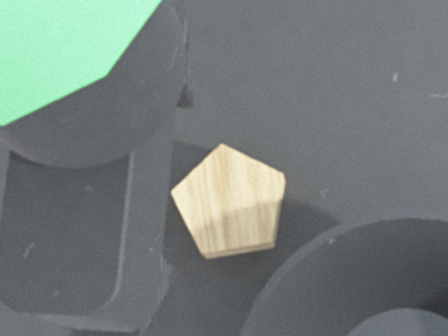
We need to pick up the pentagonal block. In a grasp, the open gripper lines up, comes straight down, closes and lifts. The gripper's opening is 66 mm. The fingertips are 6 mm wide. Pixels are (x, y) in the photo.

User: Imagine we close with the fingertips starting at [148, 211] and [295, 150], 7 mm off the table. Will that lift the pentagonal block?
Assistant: Yes.
